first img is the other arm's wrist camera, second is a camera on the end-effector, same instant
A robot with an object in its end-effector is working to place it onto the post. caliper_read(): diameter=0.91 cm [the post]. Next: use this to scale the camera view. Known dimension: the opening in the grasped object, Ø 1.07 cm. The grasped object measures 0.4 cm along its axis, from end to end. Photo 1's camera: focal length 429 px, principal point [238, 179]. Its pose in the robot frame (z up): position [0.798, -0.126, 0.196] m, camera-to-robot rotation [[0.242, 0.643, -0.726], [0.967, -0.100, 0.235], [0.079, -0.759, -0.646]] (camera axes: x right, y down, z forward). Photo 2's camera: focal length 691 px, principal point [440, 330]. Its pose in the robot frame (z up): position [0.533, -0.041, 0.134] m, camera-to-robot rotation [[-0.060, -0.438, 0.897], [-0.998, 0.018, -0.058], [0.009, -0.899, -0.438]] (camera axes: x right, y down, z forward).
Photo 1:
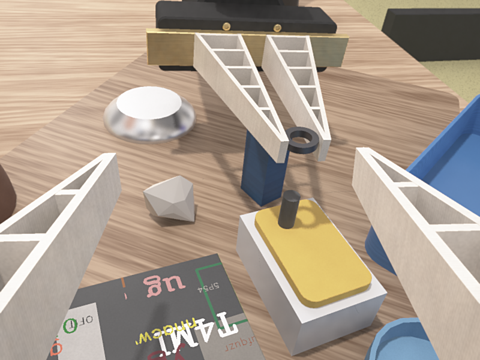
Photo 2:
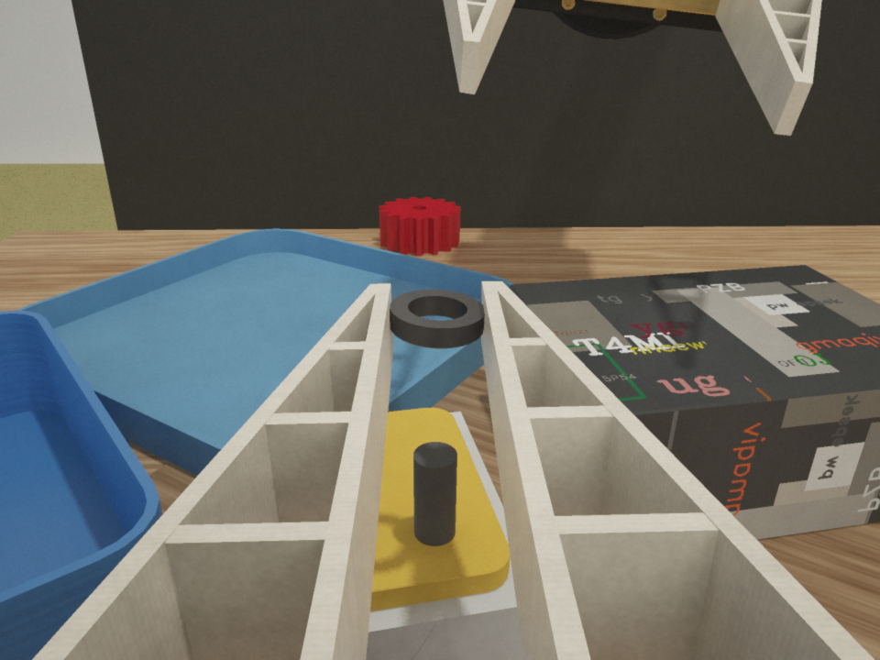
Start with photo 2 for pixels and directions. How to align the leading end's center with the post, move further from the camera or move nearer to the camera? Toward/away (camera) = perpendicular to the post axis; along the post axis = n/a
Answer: further
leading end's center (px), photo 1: [299, 143]
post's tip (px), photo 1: [291, 195]
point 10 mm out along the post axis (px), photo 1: [295, 181]
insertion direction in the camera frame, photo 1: [-0.08, 0.76, 0.65]
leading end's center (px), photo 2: [436, 327]
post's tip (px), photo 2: [435, 454]
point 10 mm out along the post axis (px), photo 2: [435, 413]
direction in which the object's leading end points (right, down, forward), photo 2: [-0.06, 0.90, 0.43]
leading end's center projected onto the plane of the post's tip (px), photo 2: [435, 465]
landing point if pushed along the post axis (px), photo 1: [289, 191]
